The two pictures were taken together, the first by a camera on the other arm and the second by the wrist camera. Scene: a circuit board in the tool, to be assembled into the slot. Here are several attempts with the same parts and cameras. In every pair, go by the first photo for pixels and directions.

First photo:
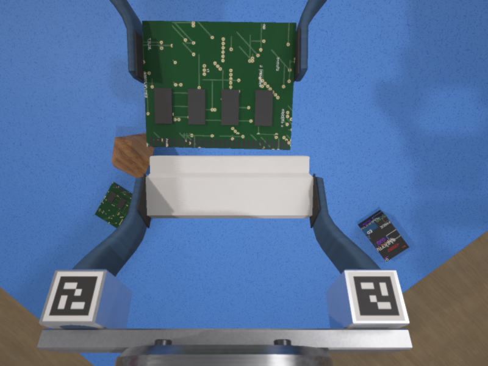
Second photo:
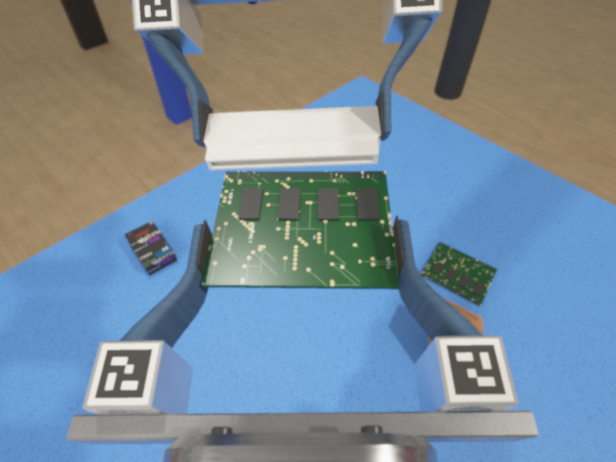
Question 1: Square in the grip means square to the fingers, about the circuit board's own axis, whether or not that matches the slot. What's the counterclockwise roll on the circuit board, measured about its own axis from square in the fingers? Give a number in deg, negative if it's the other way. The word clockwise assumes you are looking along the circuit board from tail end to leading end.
0

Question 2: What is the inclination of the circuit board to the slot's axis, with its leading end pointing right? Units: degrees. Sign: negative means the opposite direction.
-1

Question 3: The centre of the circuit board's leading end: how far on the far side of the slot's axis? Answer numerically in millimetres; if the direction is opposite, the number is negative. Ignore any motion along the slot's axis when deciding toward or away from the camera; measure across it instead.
2.8

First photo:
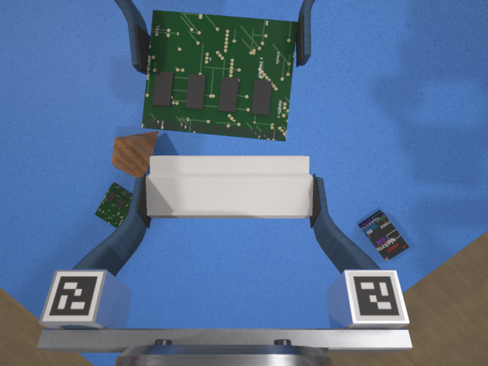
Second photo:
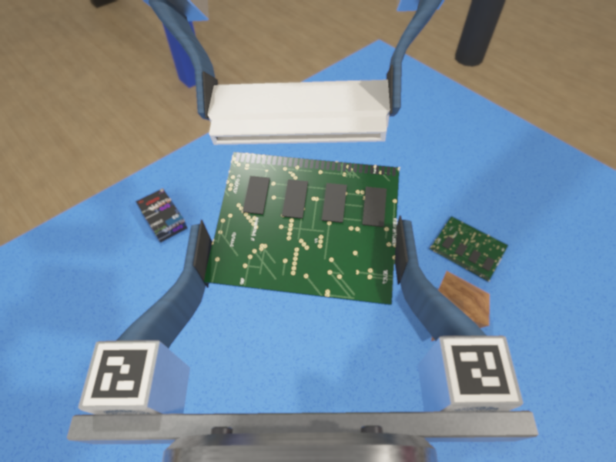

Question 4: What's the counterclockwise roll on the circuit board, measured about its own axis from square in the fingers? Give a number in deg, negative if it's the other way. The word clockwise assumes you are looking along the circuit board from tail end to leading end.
1

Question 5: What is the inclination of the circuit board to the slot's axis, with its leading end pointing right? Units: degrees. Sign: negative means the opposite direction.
-6

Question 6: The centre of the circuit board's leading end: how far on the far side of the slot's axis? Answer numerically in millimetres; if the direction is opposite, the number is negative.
2.5
